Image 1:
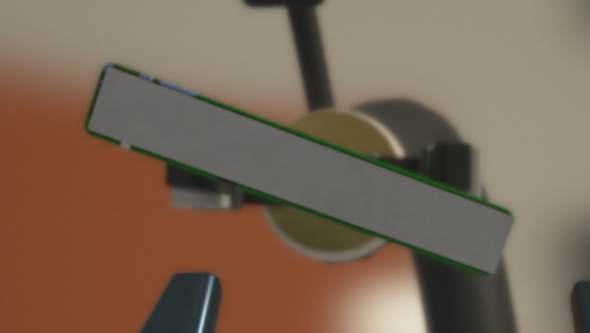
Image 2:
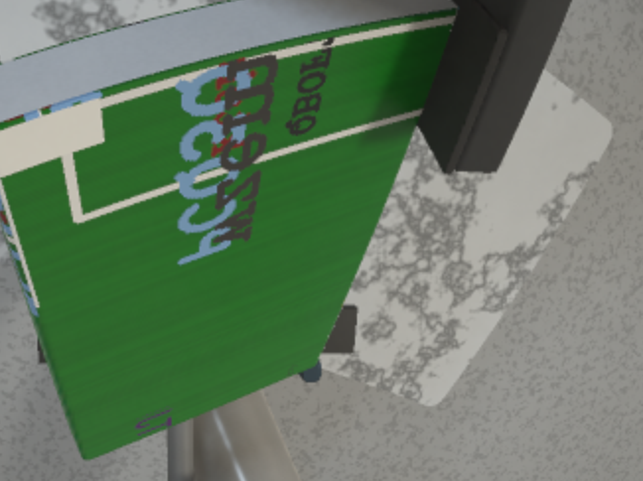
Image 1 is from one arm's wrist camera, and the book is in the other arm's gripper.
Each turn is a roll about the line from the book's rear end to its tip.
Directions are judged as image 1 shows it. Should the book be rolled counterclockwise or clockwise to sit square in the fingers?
counterclockwise
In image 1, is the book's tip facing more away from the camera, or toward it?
toward
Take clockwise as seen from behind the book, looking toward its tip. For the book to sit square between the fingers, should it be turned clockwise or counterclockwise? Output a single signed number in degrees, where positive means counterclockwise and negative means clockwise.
-19
